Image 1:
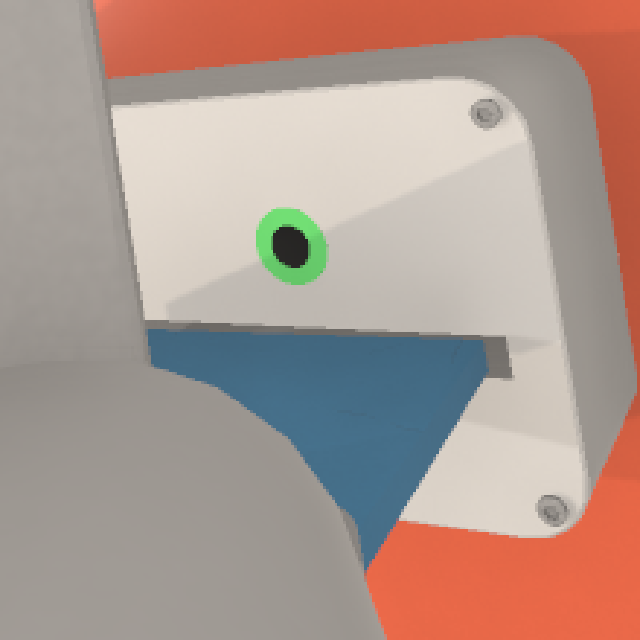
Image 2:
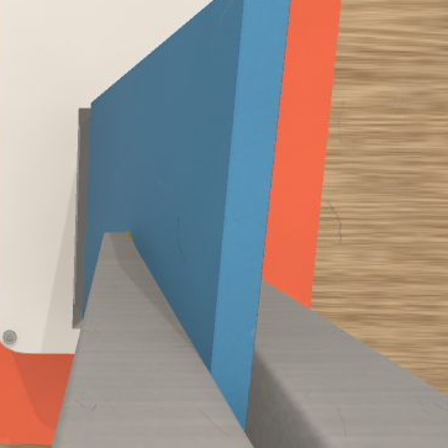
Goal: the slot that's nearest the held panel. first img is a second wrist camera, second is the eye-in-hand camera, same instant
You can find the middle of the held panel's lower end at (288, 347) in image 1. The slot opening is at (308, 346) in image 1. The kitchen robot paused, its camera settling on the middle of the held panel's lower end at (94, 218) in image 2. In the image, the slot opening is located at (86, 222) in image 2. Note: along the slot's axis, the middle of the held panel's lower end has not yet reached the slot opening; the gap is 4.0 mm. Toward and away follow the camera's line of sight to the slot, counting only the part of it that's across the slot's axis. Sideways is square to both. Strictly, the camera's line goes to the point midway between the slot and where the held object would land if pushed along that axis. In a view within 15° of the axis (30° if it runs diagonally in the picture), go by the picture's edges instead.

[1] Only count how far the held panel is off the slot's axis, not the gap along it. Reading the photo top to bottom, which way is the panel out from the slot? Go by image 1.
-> Toward the top
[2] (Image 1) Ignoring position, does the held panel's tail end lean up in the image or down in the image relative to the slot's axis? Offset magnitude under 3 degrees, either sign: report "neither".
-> neither
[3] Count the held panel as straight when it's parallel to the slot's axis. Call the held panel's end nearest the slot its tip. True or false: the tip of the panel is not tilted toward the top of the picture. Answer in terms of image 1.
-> False
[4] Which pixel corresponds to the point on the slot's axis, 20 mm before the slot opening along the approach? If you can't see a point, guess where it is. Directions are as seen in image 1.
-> (248, 401)
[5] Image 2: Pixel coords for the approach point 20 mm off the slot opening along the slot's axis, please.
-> (101, 226)
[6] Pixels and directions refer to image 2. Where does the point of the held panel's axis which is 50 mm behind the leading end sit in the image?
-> (148, 241)
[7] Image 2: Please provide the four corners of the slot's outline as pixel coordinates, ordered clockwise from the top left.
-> (78, 107), (101, 107), (93, 329), (72, 328)
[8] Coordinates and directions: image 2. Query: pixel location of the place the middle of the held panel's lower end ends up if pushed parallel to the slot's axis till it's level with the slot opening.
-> (91, 217)
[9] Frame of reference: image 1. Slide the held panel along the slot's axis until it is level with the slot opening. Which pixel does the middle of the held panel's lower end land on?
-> (299, 337)
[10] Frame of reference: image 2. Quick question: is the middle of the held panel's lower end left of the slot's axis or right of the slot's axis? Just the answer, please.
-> right
